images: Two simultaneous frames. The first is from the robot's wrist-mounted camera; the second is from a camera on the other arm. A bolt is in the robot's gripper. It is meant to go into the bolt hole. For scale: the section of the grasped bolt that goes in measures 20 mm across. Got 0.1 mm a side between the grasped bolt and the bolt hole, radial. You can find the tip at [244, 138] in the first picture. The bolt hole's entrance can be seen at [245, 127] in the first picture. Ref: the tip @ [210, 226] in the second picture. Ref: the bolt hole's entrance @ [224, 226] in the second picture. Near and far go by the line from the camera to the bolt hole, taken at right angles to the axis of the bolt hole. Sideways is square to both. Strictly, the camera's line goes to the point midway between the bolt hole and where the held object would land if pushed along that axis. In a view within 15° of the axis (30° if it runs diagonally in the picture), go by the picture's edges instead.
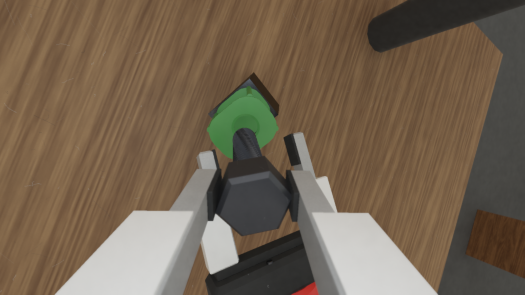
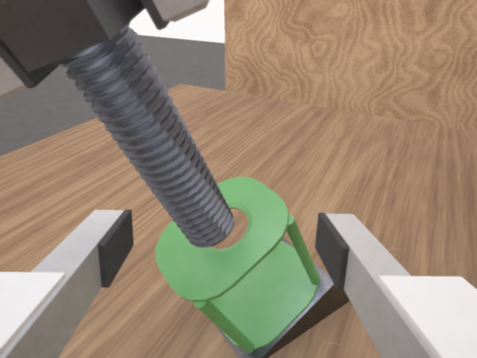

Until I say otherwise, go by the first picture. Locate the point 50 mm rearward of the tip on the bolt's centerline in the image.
[248, 163]
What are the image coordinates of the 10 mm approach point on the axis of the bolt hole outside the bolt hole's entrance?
[245, 131]
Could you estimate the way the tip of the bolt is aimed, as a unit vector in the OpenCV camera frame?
[-0.12, -0.35, 0.93]
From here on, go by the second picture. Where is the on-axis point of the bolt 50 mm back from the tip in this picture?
[146, 124]
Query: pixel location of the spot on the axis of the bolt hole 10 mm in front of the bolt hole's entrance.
[214, 211]
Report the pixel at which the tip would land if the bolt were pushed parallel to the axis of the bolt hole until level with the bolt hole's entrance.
[220, 240]
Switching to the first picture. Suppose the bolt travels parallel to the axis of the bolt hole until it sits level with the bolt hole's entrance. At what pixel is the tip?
[244, 134]
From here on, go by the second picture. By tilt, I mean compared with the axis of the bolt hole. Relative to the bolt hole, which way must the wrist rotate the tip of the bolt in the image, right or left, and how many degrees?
Right, 3 degrees
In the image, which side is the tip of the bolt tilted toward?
Left
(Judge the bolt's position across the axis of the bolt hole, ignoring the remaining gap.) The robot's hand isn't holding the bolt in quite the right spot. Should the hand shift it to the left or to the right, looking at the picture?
It should shift it to the right.
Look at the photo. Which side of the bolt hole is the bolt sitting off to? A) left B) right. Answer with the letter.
A
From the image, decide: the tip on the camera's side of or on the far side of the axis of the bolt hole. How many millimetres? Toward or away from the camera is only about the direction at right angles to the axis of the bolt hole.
camera's side, 4.9 mm
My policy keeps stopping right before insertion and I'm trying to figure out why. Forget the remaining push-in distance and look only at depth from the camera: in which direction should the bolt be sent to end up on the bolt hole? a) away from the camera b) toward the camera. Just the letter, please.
a
